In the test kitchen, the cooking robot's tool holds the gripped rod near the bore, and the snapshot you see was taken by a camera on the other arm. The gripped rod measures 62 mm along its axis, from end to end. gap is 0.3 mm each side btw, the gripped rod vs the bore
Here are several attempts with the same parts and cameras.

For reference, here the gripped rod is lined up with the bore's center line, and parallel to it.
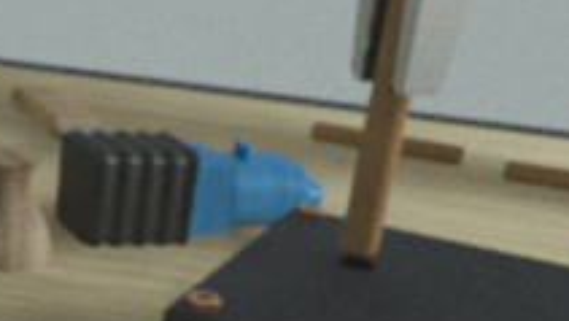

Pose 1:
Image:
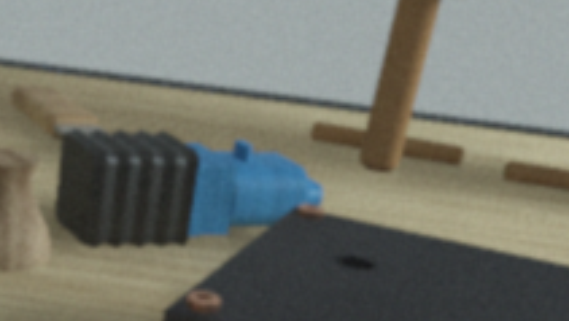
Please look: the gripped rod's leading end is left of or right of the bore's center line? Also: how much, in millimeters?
0.3 mm right
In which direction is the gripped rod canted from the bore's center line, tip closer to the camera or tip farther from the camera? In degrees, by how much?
3 degrees closer
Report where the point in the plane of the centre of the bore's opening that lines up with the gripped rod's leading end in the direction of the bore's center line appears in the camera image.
(356, 264)

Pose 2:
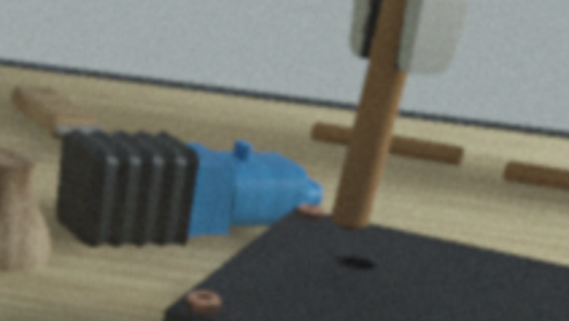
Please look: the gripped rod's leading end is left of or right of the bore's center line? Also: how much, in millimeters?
3.1 mm left
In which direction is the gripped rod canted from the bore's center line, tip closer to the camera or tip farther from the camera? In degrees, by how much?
8 degrees farther
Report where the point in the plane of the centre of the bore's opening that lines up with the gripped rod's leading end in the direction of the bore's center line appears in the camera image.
(341, 256)

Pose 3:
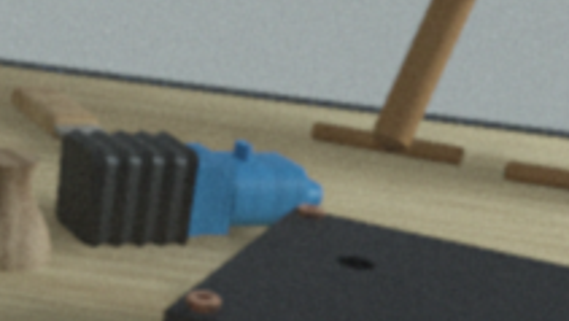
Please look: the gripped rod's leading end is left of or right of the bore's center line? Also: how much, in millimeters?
1.3 mm right
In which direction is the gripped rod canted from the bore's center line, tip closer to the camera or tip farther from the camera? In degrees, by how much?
20 degrees closer
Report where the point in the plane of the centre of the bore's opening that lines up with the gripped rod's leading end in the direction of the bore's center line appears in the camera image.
(359, 270)

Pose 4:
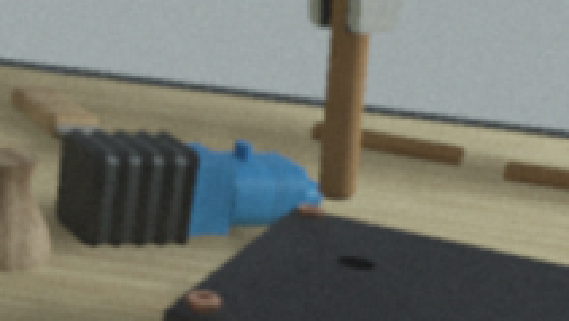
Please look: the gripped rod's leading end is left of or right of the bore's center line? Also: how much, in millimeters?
6.7 mm left
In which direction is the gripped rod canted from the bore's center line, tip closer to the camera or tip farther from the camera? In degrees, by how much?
0 degrees
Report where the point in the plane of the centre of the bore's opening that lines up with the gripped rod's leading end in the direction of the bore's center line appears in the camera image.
(326, 246)

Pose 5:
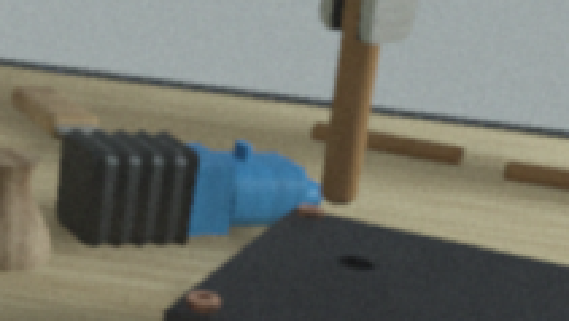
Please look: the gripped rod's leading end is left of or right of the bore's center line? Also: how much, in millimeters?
6.3 mm left
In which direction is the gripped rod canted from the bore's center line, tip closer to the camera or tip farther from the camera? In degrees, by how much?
5 degrees farther
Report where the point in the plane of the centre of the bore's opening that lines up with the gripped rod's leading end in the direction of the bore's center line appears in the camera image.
(327, 248)
